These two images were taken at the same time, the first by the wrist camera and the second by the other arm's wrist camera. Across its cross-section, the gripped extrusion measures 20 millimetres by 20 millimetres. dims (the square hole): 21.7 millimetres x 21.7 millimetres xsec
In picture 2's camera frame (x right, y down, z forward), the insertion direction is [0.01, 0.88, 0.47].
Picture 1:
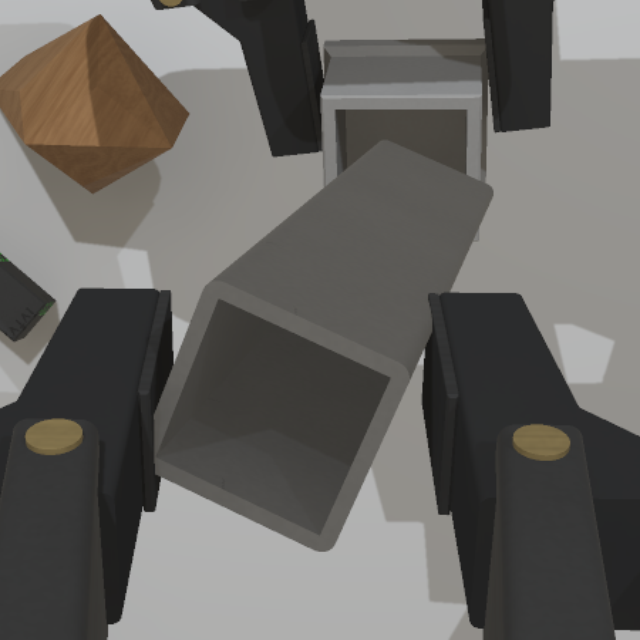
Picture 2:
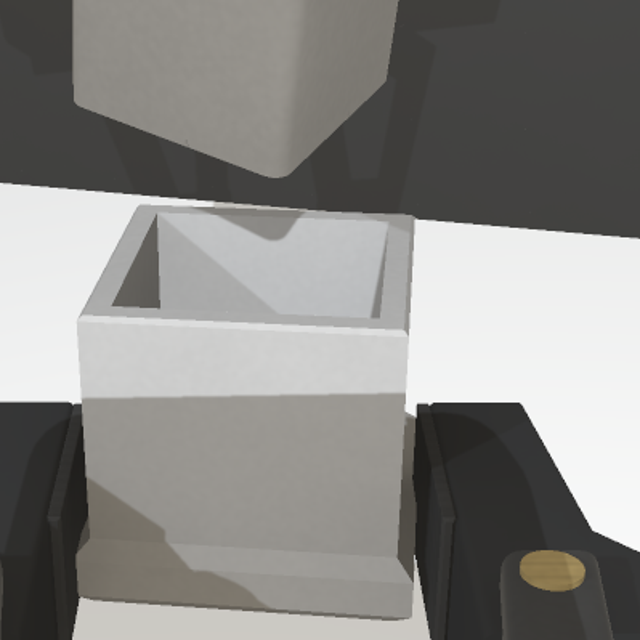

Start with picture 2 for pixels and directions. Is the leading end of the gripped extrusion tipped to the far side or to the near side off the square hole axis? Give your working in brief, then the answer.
If it were straight, the gripped extrusion would be seen about 74° from end-on
It's seen about 60° from end-on
Its tail end leans 74 - 60 = 14° to the near side, so its leading end points to the far side
Final answer: far side
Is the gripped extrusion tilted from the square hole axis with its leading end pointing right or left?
left
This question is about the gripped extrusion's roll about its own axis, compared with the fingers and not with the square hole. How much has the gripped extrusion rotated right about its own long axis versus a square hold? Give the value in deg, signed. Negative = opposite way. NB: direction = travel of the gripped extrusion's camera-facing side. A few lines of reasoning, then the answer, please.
Across its leading end, its midline runs from x=132, y=52 to x=339, y=126
Square in the fingers, that would run from x=116, y=72 to x=351, y=104
So it's rolled about 21° left
Final answer: -21
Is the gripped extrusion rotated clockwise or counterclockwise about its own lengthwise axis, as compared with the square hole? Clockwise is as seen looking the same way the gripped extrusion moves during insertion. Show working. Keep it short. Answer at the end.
Across its leading end, its midline runs from x=132, y=52 to x=339, y=126
Matched to the square hole, that would run from x=115, y=73 to x=352, y=103
So it's rolled about 22° clockwise
Final answer: clockwise
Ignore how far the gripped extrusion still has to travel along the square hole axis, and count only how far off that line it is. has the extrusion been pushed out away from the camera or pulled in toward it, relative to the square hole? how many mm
pushed out away from the camera, 2.6 mm
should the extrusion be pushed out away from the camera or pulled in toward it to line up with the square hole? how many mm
pulled in toward the camera, 2.6 mm
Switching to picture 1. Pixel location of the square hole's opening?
x=401, y=170
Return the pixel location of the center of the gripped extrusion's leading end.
x=413, y=219
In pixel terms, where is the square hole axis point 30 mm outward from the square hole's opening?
x=393, y=249
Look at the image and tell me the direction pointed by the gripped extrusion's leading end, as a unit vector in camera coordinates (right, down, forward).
[0.22, -0.23, 0.95]
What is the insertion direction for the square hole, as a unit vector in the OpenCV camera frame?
[0.11, -0.46, 0.88]
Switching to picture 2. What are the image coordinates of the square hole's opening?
x=259, y=261
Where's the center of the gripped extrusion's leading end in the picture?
x=233, y=88
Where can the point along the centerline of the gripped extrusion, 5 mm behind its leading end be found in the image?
x=237, y=34
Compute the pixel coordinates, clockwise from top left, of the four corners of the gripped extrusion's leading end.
x=66, y=101, x=193, y=8, x=391, y=75, x=281, y=182
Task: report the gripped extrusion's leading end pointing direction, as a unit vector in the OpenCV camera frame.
[-0.07, 0.74, 0.67]
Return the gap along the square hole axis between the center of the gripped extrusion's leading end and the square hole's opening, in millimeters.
14.5 mm
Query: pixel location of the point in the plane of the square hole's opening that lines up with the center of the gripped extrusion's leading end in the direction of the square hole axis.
x=234, y=250
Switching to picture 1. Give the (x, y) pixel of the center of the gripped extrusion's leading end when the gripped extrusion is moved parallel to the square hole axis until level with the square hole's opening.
x=415, y=183
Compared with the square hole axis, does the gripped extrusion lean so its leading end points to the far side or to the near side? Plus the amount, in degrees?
far side, 13 degrees
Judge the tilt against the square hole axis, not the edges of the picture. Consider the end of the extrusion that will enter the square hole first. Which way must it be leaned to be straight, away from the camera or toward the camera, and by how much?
Toward the camera, 13°
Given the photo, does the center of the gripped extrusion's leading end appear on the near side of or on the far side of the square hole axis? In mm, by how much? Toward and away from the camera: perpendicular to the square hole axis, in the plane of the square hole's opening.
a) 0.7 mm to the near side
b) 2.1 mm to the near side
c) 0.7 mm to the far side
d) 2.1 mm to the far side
d
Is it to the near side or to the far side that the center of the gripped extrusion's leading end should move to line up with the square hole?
near side
